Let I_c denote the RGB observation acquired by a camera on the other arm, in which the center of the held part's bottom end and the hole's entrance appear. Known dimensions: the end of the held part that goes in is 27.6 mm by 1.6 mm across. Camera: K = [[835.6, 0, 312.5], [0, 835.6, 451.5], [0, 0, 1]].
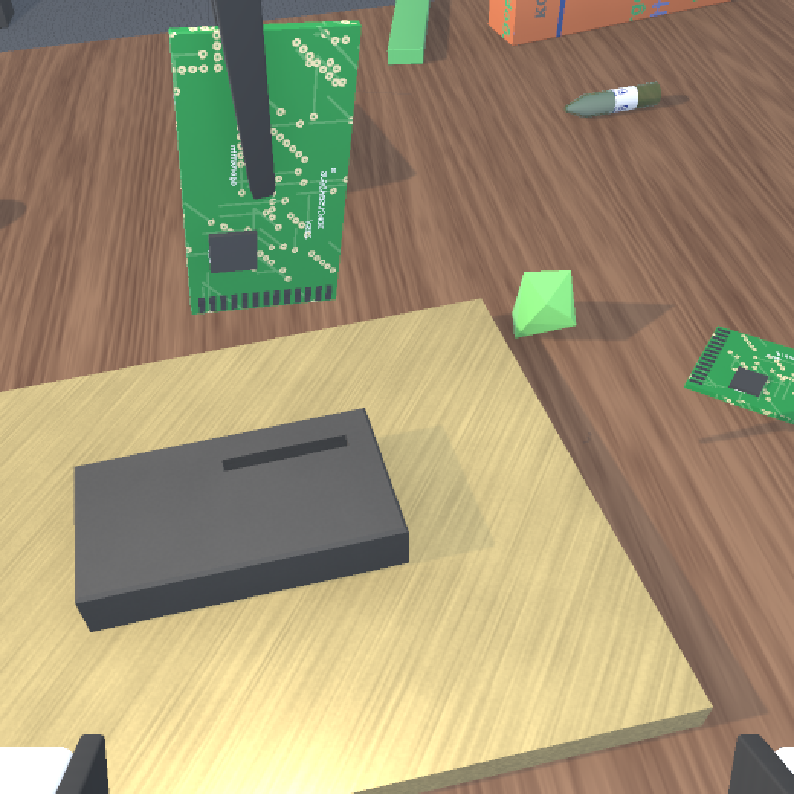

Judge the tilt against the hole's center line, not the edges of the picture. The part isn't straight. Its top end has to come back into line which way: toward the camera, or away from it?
away
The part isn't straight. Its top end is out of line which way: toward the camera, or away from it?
toward
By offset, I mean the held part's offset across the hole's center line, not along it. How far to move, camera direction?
4 mm away from the camera.
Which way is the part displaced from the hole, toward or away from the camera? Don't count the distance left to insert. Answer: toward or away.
toward
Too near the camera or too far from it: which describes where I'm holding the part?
Too near the camera.
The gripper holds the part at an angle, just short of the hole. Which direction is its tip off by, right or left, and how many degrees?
Left, 7 degrees
